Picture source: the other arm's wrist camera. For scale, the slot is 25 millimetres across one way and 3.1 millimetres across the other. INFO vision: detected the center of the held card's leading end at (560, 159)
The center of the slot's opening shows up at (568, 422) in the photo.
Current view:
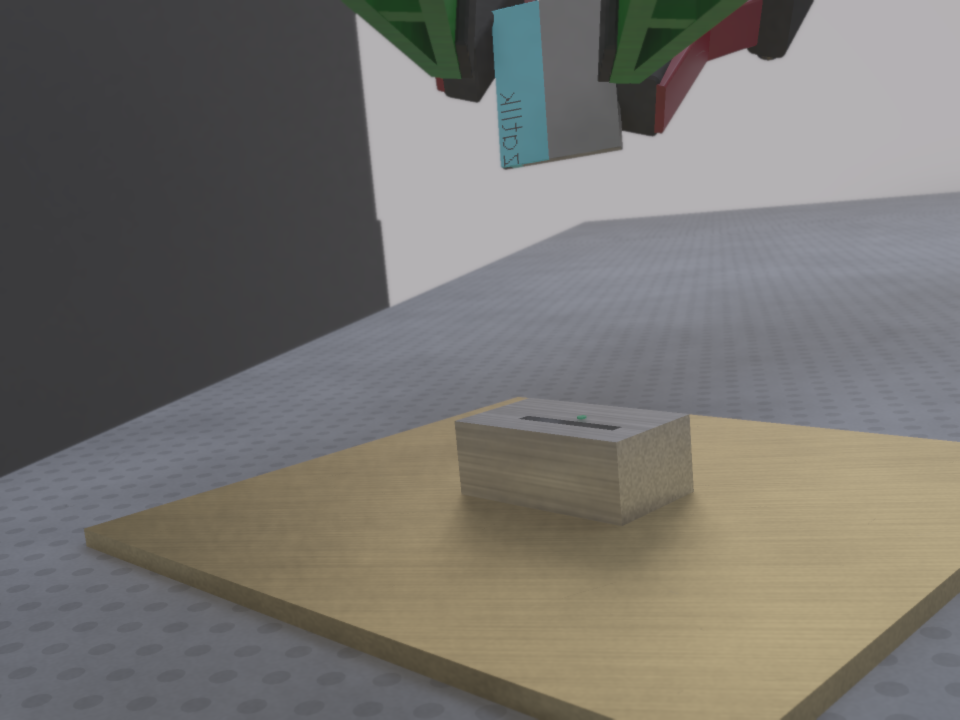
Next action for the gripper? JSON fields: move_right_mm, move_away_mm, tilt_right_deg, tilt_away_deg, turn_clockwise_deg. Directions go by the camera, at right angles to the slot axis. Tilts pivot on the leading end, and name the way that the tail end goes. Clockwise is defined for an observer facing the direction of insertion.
{"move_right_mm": -2.4, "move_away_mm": 3.2, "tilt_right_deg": -1, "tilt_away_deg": -16, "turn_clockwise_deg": 23}
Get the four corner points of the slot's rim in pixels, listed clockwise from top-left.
(518, 418), (527, 415), (622, 426), (613, 430)
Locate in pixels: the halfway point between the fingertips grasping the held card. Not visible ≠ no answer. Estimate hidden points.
(545, 88)
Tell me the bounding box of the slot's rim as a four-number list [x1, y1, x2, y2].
[518, 415, 622, 430]
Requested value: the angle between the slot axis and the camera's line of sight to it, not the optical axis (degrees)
77 degrees
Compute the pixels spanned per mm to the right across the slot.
4.9
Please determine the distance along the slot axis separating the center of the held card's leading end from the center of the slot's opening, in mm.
52.5 mm
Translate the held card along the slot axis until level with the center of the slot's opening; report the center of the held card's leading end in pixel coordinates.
(580, 425)
